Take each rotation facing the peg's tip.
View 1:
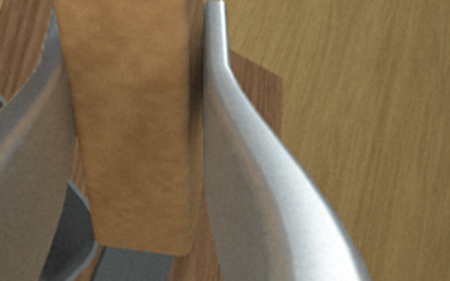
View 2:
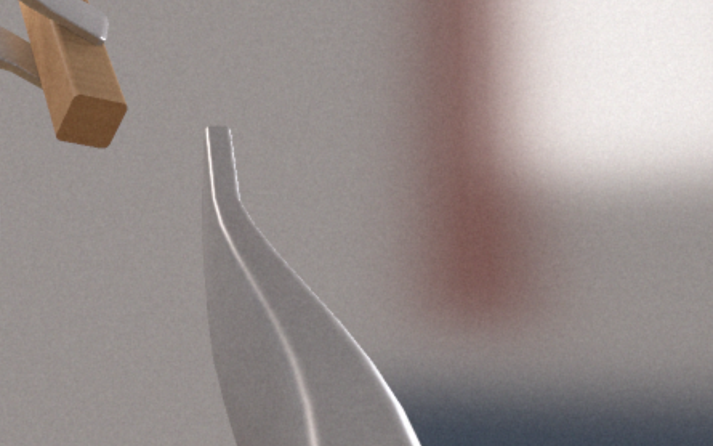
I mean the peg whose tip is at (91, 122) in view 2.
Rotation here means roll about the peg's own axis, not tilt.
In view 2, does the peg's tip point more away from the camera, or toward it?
toward
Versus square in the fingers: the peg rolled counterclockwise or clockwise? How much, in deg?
counterclockwise, 9°
